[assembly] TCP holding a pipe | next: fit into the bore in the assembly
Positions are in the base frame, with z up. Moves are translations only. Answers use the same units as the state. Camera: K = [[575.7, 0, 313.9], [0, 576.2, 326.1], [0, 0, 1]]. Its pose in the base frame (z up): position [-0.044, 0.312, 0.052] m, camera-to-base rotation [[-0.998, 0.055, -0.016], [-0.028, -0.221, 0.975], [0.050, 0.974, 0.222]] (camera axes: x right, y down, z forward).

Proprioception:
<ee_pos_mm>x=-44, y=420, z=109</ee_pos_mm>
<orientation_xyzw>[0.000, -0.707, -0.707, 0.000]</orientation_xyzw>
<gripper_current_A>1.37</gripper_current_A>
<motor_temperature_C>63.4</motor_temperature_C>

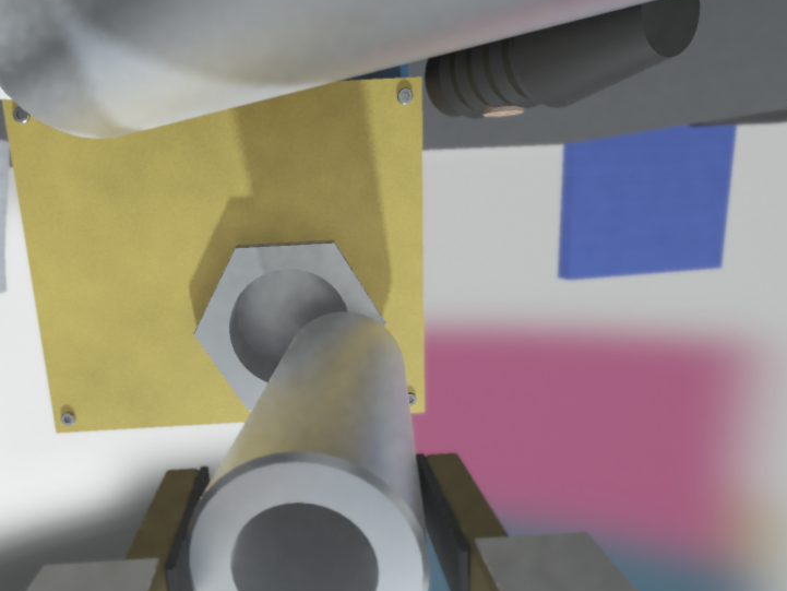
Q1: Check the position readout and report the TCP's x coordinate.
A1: -44

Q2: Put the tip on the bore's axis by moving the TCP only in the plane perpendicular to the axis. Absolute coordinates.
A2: x=-27, y=420, z=95

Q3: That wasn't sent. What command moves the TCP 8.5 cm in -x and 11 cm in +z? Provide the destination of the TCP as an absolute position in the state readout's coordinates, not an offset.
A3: x=-129, y=420, z=219
